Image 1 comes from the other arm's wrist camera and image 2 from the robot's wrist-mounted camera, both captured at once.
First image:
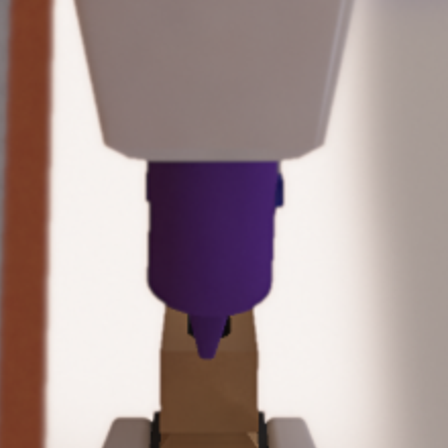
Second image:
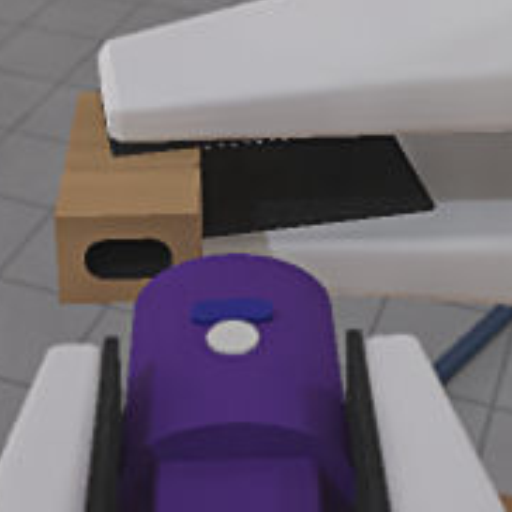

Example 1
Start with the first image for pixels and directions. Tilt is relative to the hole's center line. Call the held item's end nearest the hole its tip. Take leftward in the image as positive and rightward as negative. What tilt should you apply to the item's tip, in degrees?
-2°

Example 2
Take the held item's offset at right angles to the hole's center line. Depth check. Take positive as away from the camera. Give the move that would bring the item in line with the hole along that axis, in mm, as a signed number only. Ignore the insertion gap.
+8.8

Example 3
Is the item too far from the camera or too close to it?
Too close to the camera, by 8.8 mm.
